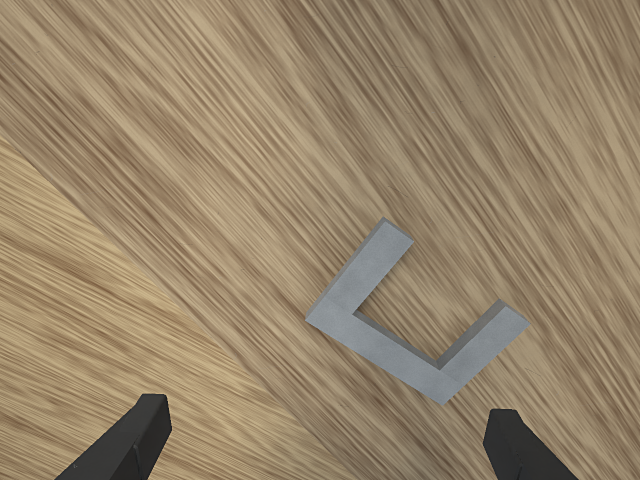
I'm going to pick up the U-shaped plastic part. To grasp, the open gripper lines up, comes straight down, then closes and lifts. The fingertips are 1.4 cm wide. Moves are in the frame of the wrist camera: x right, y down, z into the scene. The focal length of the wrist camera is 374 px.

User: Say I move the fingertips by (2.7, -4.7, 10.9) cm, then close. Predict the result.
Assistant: It's held firmly, and lifts cleanly.

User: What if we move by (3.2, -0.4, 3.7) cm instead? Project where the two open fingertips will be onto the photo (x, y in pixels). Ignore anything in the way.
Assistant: (276, 364) and (522, 374)

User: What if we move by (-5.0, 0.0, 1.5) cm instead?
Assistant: (55, 394) and (335, 407)
